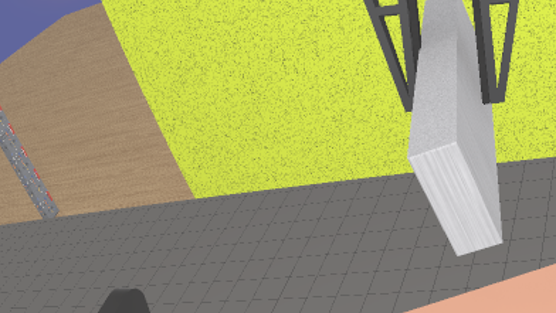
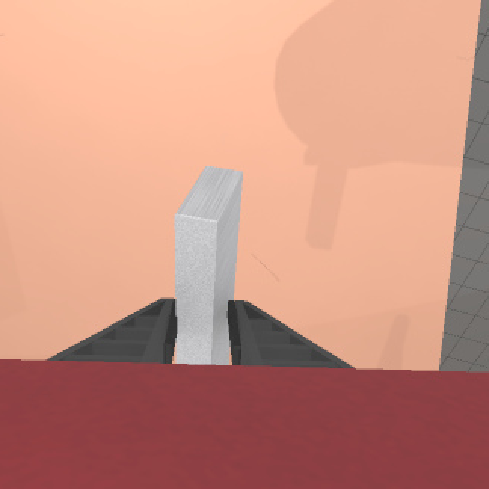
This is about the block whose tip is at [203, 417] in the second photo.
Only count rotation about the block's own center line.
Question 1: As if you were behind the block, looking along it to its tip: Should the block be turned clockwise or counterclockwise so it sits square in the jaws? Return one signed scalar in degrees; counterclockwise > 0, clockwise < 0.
+14.8

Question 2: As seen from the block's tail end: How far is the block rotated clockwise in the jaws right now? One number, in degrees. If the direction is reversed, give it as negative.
+14.8

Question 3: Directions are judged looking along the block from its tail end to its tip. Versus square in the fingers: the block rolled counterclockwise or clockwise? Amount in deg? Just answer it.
14.8° clockwise
